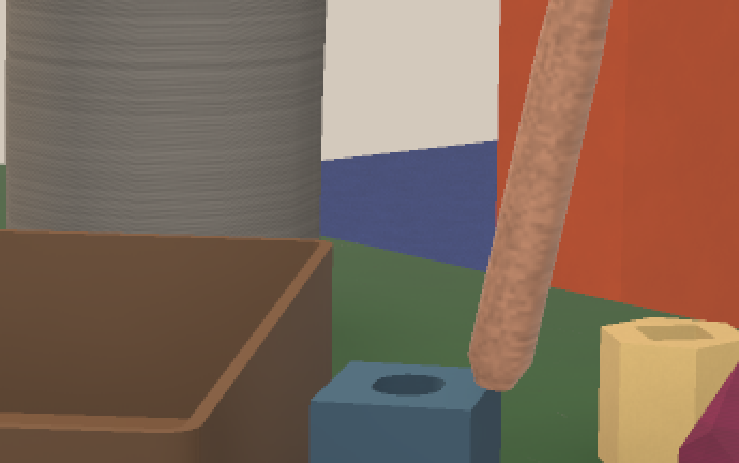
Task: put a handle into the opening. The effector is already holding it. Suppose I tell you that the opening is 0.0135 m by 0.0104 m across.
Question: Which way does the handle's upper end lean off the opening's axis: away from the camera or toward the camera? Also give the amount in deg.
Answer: 3° toward

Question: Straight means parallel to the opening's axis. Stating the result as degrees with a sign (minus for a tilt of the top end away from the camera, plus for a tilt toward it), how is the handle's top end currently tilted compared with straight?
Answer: +3°

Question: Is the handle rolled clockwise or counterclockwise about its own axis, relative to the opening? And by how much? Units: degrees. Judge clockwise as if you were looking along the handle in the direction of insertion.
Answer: 12° clockwise

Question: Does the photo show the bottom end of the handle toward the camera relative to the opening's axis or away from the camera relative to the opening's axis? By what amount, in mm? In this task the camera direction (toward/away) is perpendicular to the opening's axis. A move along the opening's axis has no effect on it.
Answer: 2 mm toward

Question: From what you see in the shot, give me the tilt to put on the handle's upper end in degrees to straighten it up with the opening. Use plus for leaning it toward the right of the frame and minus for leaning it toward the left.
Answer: -11°

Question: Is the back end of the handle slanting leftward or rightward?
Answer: It slants rightward.
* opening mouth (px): (408,384)
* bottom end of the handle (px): (494,384)
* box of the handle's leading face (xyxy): [475, 377, 513, 391]
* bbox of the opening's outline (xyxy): [371, 374, 445, 395]
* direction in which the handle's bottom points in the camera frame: [-0.21, 0.96, 0.20]
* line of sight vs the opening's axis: 77°

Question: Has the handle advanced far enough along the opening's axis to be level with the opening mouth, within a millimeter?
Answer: yes
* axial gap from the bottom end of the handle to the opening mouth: 1 mm
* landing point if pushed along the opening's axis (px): (494,388)
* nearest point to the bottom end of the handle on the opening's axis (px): (408,380)
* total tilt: 12°
